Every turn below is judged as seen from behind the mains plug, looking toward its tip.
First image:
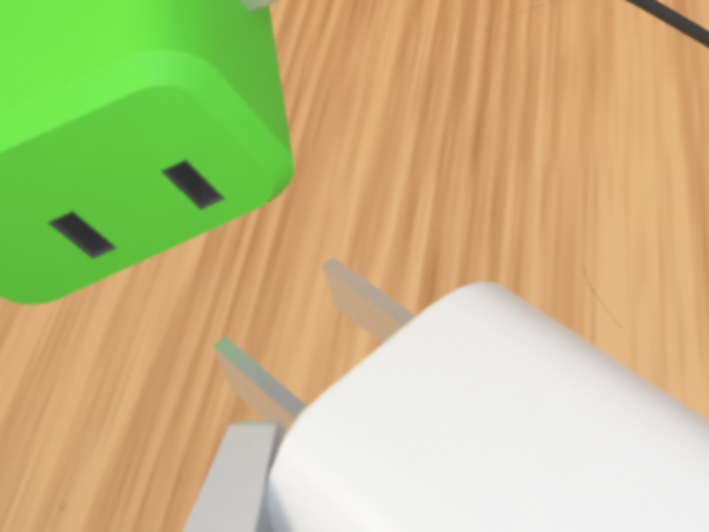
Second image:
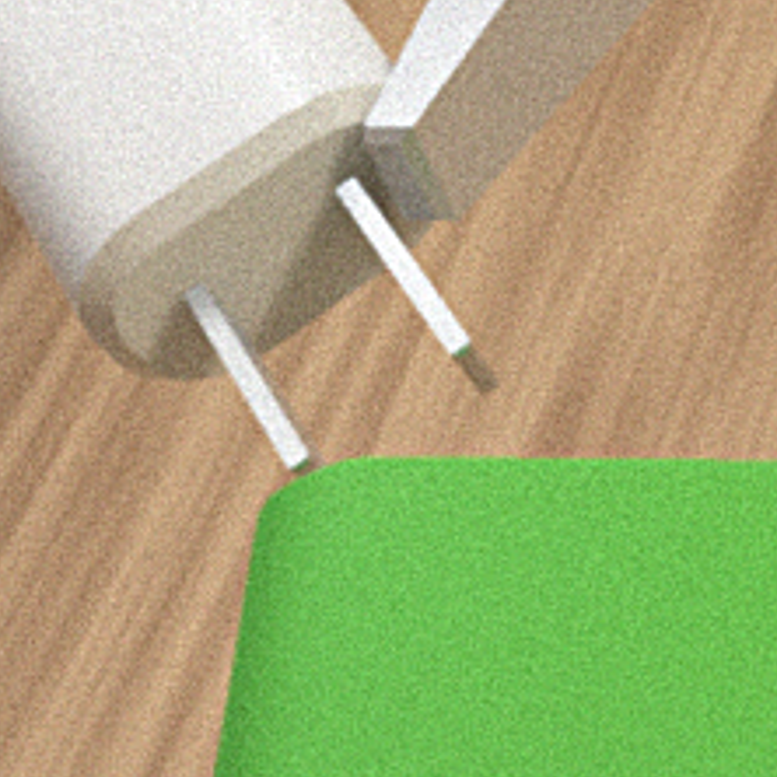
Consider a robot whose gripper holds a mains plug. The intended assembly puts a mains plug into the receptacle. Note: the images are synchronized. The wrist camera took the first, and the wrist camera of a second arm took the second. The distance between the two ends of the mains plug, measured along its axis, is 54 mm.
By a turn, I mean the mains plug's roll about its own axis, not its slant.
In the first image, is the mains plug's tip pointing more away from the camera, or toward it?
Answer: away
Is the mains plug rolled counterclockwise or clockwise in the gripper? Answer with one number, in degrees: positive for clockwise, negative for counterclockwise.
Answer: -9
